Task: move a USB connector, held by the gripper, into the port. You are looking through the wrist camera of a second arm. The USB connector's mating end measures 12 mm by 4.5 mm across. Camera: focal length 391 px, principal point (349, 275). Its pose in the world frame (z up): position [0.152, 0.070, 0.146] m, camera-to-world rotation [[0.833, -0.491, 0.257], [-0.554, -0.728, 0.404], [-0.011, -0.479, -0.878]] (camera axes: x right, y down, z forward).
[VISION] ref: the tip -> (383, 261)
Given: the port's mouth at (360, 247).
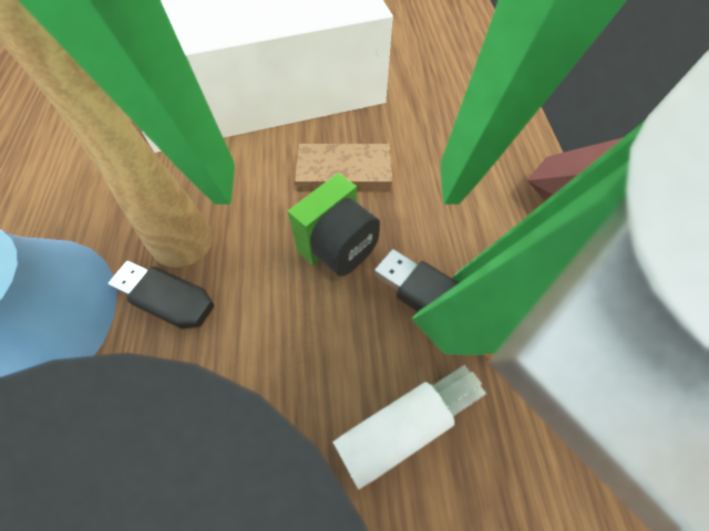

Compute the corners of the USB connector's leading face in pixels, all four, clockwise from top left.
(392, 248), (391, 254), (373, 275), (374, 269)
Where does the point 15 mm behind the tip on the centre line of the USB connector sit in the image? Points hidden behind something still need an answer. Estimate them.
(415, 282)
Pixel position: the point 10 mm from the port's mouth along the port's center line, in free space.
(379, 262)
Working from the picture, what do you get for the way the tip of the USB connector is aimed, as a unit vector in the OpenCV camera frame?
[-0.79, -0.54, 0.31]
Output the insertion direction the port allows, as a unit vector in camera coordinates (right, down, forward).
[-0.71, -0.61, 0.34]
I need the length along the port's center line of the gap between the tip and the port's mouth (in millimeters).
11.1
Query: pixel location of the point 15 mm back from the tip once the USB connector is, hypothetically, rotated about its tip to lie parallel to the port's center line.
(412, 285)
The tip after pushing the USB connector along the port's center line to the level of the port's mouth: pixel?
(362, 245)
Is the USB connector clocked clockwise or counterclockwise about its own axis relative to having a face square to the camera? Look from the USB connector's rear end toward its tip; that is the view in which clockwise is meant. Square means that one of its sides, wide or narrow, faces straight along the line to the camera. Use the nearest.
Clockwise
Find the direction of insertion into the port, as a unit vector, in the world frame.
[-0.20, 0.98, 0.00]
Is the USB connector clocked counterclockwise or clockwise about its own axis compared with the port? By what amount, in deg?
0°
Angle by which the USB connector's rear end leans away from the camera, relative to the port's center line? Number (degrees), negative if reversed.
+3
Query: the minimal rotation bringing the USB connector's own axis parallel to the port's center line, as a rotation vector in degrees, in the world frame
[0, 0, -6]
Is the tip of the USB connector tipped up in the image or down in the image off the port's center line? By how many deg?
6° down
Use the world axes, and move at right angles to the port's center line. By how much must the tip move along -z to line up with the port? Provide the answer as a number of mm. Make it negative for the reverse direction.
0.0
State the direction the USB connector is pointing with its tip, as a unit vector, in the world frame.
[-0.31, 0.95, -0.01]
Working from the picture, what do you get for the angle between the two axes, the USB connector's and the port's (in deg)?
6
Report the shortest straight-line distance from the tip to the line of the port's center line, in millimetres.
1.3
